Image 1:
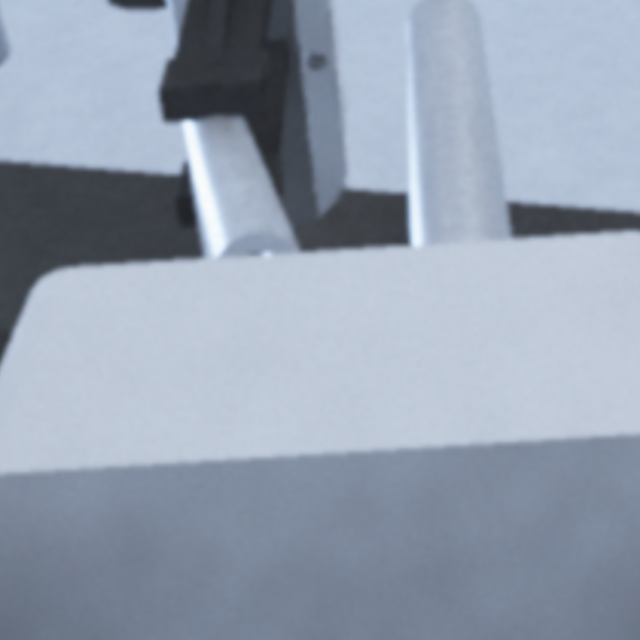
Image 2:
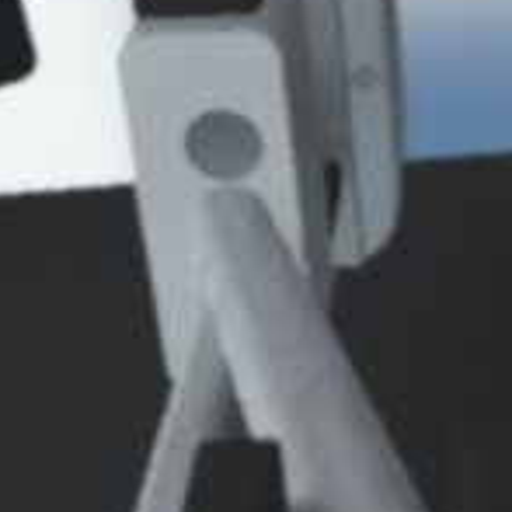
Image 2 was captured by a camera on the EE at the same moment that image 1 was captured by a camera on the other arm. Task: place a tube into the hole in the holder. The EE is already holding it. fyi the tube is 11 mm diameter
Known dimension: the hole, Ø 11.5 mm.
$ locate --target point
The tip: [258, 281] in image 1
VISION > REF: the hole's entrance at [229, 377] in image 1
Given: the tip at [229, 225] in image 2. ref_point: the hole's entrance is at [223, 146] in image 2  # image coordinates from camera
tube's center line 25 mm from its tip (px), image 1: [243, 228]
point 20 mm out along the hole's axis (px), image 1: [249, 264]
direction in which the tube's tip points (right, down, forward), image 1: [0.19, 0.18, -0.96]
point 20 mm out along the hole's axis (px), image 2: [201, 214]
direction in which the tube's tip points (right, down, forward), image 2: [-0.24, -0.28, 0.93]
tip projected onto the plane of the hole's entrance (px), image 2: [252, 146]
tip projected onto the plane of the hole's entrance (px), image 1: [237, 410]
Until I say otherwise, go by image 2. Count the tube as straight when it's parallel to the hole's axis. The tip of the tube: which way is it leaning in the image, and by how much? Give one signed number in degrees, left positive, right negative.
10.6°
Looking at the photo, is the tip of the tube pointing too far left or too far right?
It's pointing too far left.
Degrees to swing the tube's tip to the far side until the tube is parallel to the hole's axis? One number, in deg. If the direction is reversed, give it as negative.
-17.0
